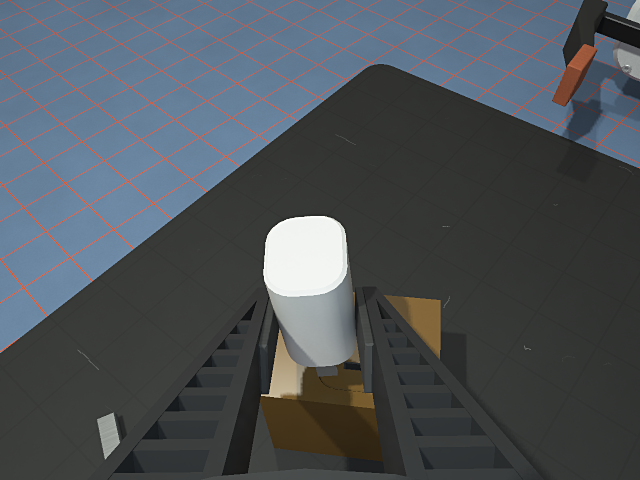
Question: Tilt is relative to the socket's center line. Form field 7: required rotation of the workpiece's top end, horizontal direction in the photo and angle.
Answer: Right, 4°
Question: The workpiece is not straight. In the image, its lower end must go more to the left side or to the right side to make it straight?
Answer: left
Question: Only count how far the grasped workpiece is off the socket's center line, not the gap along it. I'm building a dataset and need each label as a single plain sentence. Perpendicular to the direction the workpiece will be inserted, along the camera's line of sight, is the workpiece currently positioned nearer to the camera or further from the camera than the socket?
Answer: It is positioned nearer to the camera.
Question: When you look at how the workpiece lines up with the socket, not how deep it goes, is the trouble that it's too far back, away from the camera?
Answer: No
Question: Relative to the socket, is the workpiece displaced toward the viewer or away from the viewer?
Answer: Toward the viewer
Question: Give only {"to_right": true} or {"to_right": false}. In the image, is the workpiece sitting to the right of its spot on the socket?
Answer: {"to_right": false}
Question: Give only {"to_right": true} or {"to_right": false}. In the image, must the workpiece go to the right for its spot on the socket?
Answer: {"to_right": true}
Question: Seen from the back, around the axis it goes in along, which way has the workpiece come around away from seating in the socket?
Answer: Counterclockwise
